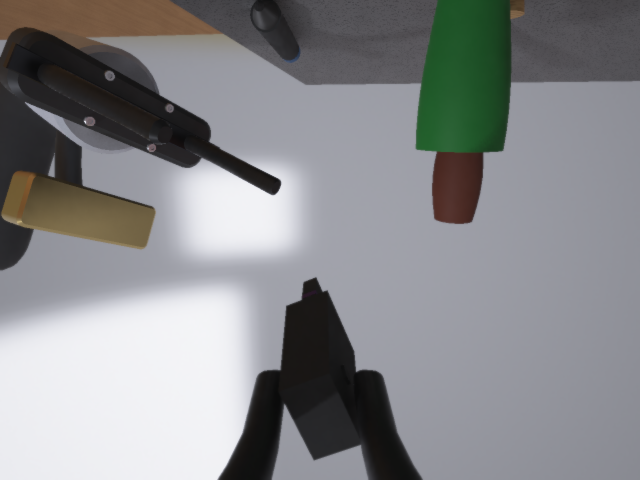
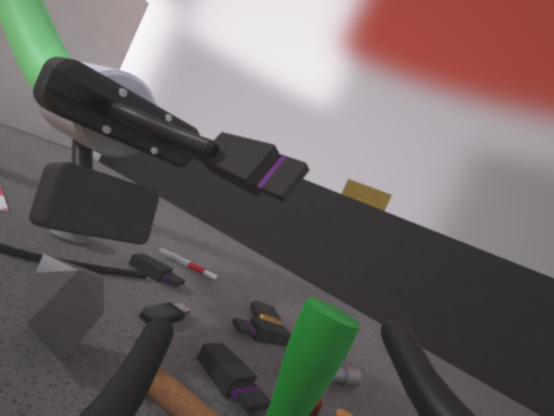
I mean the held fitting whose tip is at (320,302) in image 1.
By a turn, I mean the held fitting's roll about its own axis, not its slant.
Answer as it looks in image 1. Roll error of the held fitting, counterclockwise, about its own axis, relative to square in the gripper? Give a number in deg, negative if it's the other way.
22
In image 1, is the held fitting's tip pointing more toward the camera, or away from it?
Away
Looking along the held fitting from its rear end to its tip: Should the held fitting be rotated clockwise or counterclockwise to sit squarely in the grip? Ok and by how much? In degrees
Clockwise, 22°
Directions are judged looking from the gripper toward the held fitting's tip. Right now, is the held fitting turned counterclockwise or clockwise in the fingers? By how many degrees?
Counterclockwise, 22°
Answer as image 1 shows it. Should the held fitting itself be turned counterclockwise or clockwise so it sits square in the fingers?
Clockwise
